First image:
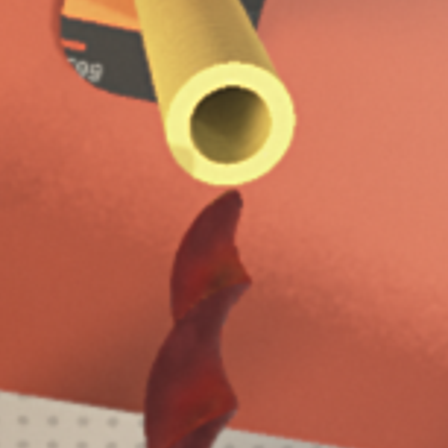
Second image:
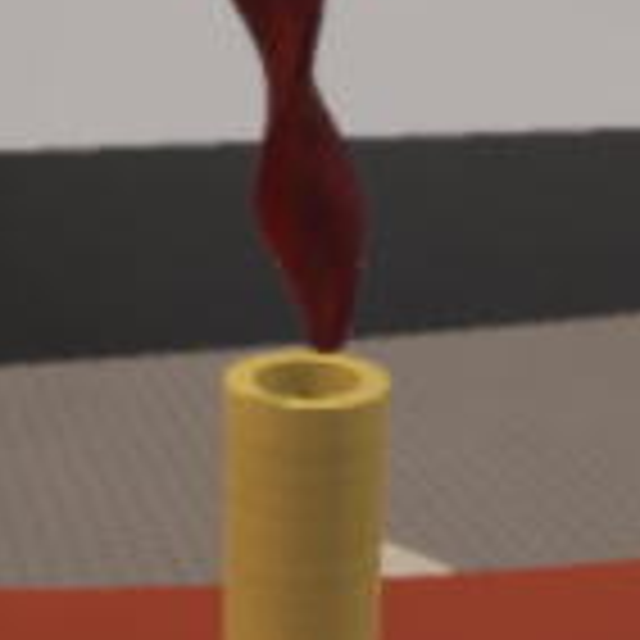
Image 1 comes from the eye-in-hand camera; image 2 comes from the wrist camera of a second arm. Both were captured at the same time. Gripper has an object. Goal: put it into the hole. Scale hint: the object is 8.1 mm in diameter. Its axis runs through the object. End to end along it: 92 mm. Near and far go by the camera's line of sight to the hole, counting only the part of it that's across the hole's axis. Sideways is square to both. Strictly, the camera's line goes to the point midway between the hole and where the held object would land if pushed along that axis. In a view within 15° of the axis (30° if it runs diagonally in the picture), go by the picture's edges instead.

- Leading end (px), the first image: (220, 220)
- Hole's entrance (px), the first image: (230, 125)
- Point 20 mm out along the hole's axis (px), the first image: (258, 201)
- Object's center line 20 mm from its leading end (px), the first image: (204, 321)
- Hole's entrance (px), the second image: (307, 379)
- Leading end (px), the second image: (327, 332)
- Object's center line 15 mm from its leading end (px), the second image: (300, 149)
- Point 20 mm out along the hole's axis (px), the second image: (313, 145)
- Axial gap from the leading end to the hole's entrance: 6.9 mm
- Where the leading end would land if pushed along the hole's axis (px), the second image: (325, 415)
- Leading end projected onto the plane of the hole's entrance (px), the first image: (213, 194)
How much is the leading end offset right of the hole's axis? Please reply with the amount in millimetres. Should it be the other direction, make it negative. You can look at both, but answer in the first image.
-4.1
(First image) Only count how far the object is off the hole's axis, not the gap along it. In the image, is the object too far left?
Yes
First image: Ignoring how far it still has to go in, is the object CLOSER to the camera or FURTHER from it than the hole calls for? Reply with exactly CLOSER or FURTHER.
FURTHER
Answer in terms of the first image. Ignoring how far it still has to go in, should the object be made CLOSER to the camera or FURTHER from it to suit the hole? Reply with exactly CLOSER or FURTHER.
CLOSER
